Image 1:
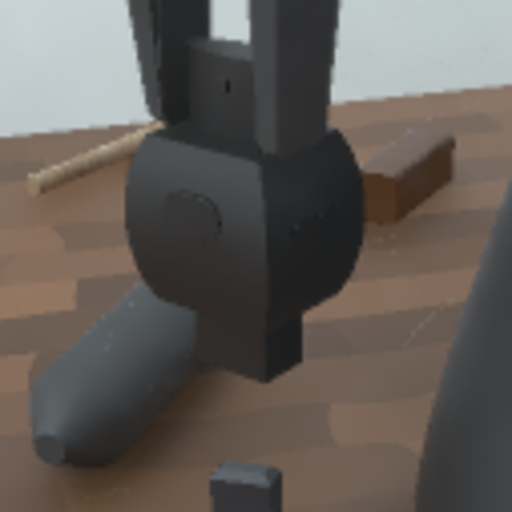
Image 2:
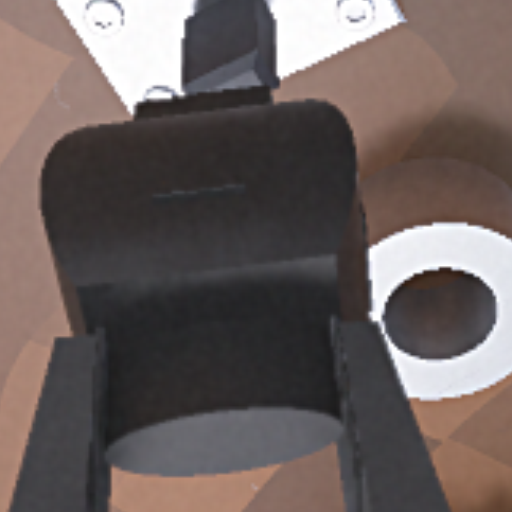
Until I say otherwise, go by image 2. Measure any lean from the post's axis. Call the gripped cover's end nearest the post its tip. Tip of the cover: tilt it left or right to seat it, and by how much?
Right by 2°
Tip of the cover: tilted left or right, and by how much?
Left by 2°
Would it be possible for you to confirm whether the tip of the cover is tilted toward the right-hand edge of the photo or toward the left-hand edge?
It is tilted toward the left-hand edge.
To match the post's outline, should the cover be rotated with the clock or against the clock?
against
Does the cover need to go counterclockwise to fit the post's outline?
Yes
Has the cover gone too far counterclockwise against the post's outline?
No
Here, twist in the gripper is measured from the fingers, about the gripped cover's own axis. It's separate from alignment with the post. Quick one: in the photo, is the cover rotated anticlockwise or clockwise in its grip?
It's rotated anticlockwise in its grip.
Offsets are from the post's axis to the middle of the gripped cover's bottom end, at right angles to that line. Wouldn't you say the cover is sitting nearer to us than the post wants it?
Yes
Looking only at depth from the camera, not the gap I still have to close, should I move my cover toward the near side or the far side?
Toward the far side.
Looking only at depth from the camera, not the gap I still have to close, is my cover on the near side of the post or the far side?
It's on the near side.
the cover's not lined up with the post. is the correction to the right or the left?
to the right
